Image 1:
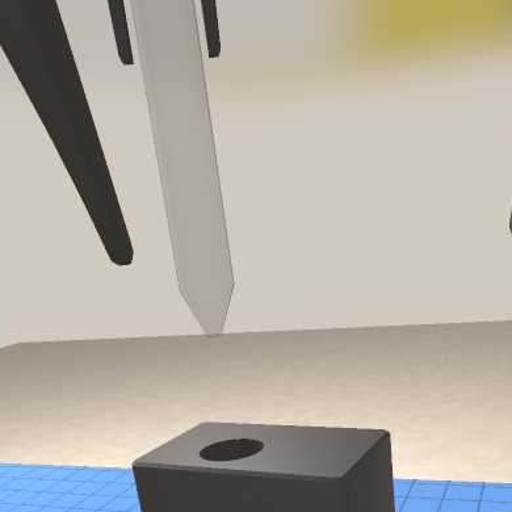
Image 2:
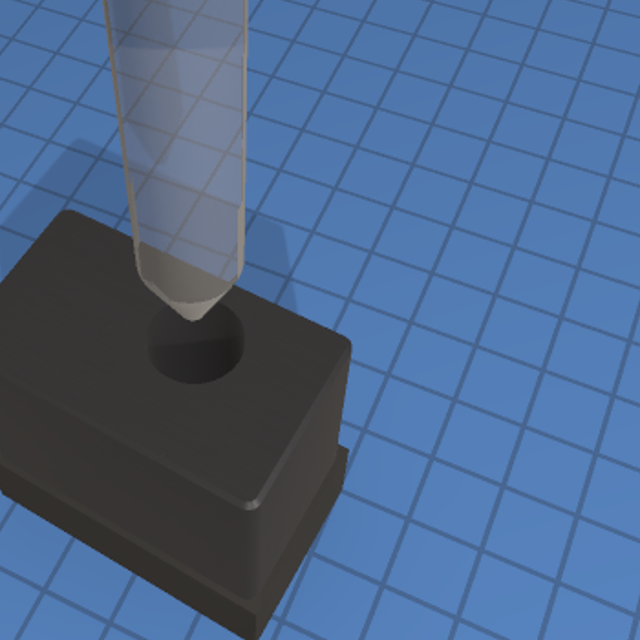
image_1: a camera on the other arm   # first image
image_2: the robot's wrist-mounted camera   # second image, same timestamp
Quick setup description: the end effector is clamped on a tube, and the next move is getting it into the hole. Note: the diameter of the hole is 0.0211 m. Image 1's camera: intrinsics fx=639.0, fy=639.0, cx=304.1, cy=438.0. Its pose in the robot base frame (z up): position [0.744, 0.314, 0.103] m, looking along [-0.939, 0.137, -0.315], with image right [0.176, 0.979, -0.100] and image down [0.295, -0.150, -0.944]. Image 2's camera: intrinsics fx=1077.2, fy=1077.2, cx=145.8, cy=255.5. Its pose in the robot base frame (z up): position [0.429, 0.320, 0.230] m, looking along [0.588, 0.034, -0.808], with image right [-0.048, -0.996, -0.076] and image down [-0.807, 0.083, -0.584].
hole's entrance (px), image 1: (231, 449)
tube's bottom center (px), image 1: (214, 336)
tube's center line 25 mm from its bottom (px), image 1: (202, 258)
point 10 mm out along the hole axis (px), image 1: (227, 419)
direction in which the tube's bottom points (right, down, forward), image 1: [0.11, 0.95, 0.31]
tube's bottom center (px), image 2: (192, 309)
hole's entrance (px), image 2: (195, 339)
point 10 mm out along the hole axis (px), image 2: (193, 313)
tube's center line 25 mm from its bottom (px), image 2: (188, 224)
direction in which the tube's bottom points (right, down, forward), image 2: [0.07, 0.58, 0.81]
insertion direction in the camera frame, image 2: [0.08, 0.58, 0.81]
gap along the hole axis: 0.034 m
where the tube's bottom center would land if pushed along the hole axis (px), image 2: (199, 402)
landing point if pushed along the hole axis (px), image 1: (229, 436)
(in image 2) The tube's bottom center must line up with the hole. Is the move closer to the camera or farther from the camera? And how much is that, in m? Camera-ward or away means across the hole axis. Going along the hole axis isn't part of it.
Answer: 0.015 m farther
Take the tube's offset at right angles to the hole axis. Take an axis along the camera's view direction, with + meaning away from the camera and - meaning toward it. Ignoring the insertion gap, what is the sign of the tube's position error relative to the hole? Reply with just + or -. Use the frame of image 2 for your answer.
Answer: -
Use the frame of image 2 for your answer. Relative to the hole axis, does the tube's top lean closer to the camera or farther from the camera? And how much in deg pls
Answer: 1° closer
